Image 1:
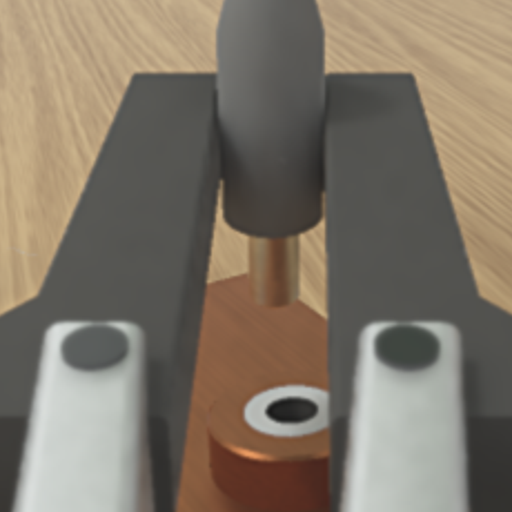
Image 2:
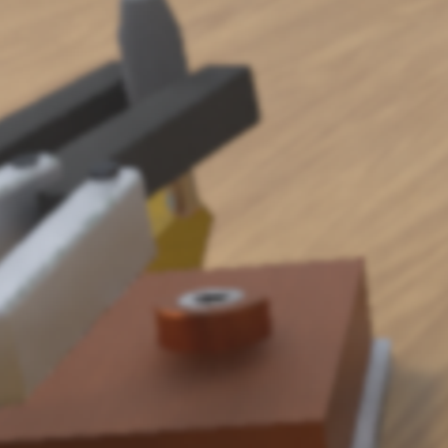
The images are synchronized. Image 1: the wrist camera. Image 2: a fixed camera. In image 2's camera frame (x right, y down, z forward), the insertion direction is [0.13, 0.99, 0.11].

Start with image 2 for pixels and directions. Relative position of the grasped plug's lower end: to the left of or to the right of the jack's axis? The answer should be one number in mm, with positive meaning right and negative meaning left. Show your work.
Leading end at (185, 212), jack at (210, 298)
Gap along the axis ≈ 15.2 mm
Pushed straight in, it lands at (195, 301)
Its miss has a component of 15.1 px left
Scale that way ≈ 6.02 px/mm
Offset = 15.1 / 6.02 = 2.5 mm
Final answer: -2.5

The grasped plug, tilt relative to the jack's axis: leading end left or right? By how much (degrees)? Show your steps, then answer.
Leading end at (185, 212)
30 mm back along its center line: (150, 41)
If it were straight, that would be at (163, 33)
The difference has a component of 13.5 px left
At about 6.13 px/mm, that's 13.5 / 6.13 = 2.2 mm
Its back end leans asin(2.2 / 30) = 4° that way, so its leading end points right
Final answer: Right, 4 degrees

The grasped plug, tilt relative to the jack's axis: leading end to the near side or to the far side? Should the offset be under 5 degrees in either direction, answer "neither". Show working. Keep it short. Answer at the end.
If it were straight, the grasped plug would be seen about 78° from end-on
It's seen about 70° from end-on
Its back end leans 78 - 70 = 8° to the near side, so its leading end points to the far side
Final answer: Far side
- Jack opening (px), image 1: (291, 410)
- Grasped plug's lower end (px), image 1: (274, 298)
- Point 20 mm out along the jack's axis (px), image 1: (284, 248)
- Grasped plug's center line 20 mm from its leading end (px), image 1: (272, 135)
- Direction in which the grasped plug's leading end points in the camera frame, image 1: [0.00, 0.90, 0.44]
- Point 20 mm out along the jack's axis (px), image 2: (196, 180)
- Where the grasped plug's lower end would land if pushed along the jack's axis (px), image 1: (280, 422)

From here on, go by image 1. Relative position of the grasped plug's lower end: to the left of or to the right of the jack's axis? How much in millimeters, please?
Left, 1.3 mm

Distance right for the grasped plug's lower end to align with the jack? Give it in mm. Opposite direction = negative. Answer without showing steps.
1.3

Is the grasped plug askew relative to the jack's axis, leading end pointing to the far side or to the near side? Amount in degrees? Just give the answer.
Far side, 9 degrees

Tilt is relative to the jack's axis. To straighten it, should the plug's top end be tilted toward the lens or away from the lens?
Away from the lens, 9 degrees.
